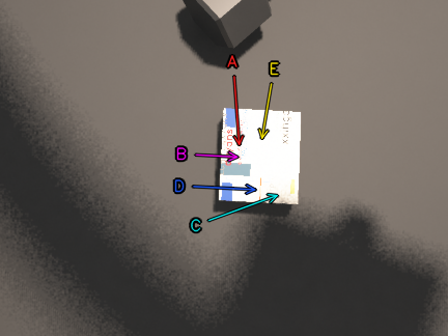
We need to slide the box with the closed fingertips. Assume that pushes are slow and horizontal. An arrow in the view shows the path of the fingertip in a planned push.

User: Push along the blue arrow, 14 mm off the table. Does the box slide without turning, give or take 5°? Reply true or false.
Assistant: false
